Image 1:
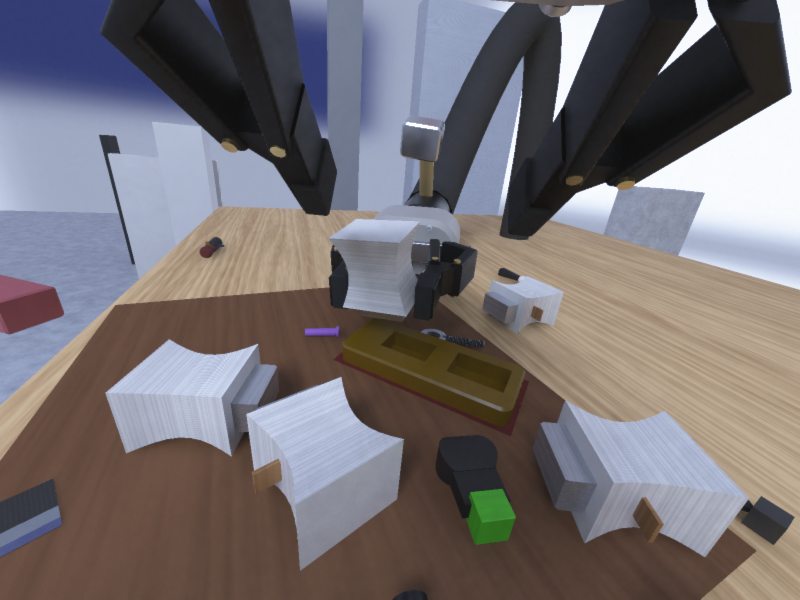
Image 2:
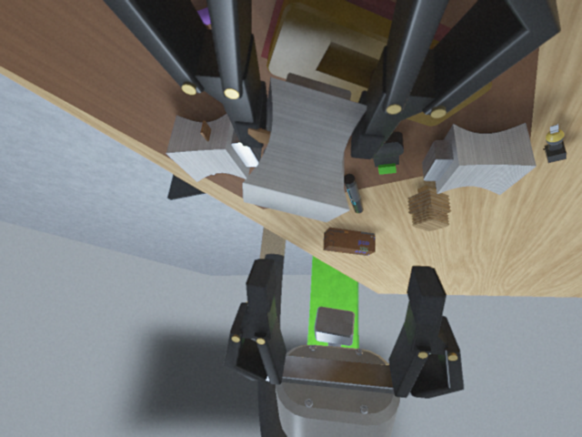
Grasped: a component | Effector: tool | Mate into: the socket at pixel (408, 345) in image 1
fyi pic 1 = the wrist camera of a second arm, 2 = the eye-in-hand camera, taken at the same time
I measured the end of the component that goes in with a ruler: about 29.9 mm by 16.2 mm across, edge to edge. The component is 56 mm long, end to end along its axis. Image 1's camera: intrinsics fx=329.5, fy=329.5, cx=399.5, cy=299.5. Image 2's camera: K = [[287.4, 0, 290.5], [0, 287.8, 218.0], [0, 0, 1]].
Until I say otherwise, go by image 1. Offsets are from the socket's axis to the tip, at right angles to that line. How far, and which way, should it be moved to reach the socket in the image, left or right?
16 mm right
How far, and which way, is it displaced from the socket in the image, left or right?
16 mm left
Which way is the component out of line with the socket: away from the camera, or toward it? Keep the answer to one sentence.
It is out of line away from the camera.
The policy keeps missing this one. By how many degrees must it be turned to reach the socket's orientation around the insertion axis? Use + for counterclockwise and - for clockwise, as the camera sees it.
-8°
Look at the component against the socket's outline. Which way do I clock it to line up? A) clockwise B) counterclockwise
A
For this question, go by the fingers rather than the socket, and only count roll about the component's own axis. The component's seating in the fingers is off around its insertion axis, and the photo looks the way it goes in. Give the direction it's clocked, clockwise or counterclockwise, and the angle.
clockwise, 9°
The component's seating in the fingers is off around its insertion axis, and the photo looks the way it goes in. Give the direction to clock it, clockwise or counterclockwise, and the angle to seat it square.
counterclockwise, 9°
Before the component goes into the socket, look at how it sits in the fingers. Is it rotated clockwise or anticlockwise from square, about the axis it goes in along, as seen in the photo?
It's rotated clockwise from square.
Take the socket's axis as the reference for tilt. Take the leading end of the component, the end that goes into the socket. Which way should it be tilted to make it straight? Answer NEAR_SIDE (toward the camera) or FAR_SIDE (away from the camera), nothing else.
NEAR_SIDE
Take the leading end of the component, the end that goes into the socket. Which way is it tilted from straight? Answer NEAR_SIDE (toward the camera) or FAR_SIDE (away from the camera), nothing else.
FAR_SIDE
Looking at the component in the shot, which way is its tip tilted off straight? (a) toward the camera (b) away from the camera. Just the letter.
b
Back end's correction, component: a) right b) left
a
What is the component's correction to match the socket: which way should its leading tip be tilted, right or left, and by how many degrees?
Left, 7 degrees
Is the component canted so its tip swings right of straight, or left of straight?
Right
